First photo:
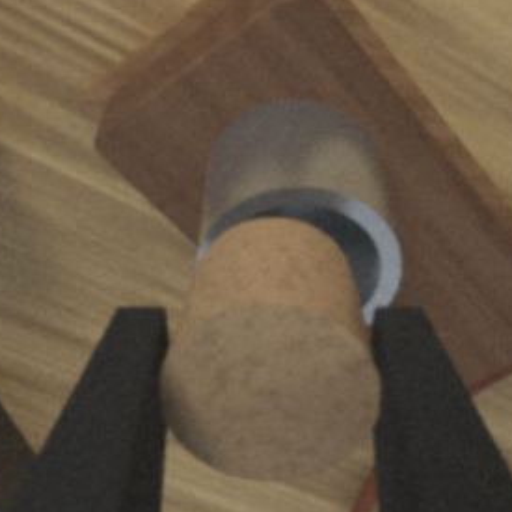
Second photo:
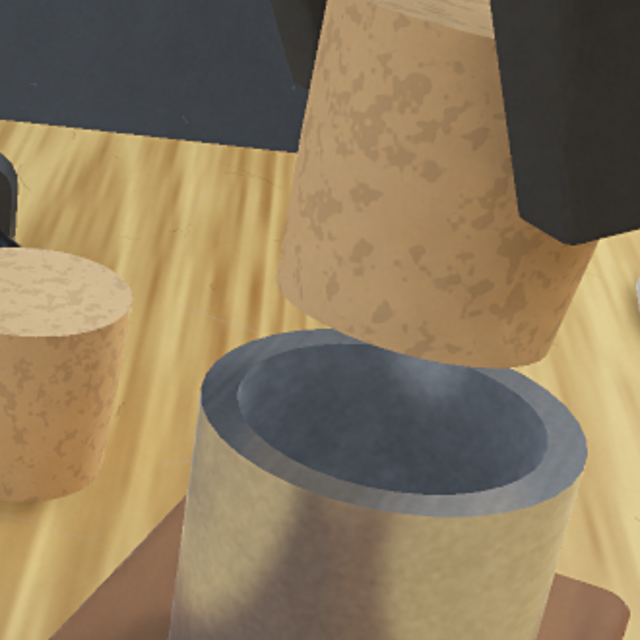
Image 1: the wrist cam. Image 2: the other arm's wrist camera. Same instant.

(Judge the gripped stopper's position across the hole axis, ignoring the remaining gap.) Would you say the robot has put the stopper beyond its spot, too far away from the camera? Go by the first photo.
No

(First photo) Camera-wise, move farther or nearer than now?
Farther

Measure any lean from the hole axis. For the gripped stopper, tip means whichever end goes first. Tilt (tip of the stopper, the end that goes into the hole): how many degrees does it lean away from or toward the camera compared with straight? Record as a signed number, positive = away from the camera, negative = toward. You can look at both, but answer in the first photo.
8°

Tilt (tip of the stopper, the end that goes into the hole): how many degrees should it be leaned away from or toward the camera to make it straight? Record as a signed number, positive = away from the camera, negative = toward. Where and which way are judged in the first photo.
-8°

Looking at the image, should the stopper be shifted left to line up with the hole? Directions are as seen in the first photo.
No
